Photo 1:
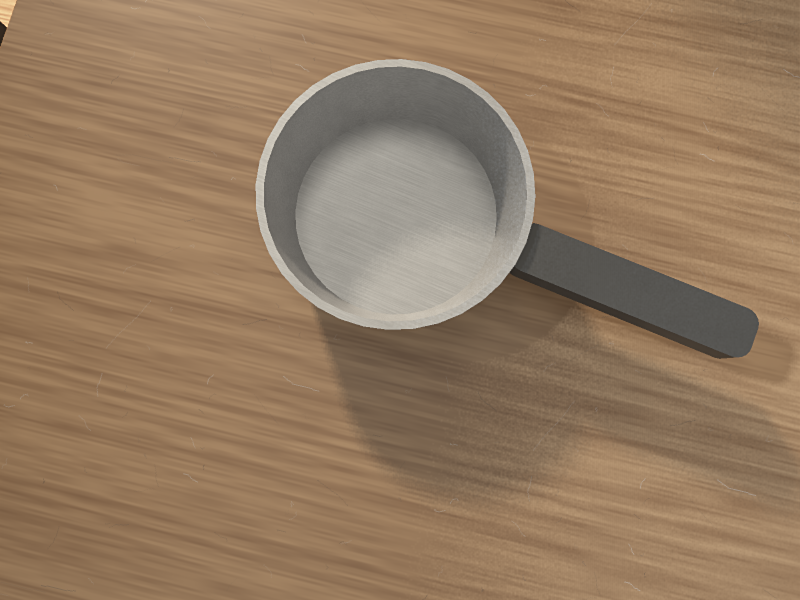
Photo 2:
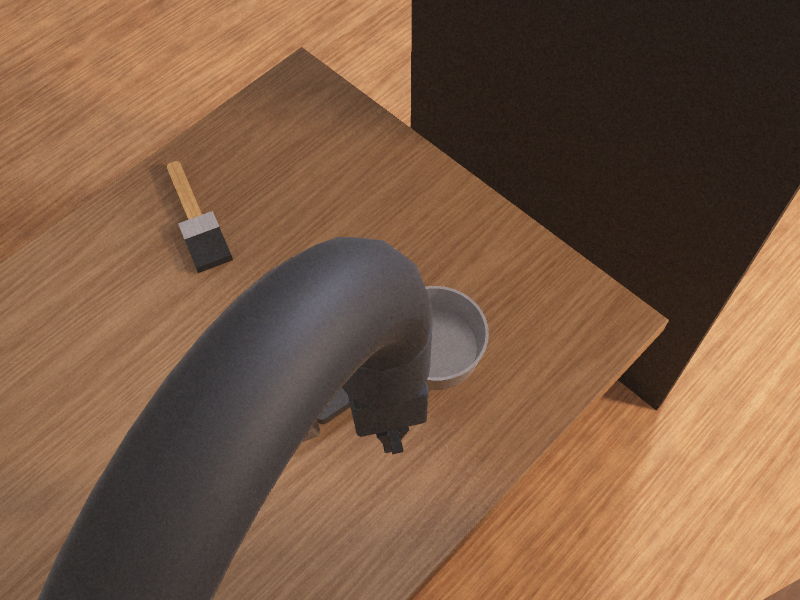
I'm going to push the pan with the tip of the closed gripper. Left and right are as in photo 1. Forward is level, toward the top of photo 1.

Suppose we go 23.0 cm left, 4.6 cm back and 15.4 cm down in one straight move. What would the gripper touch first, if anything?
The pan
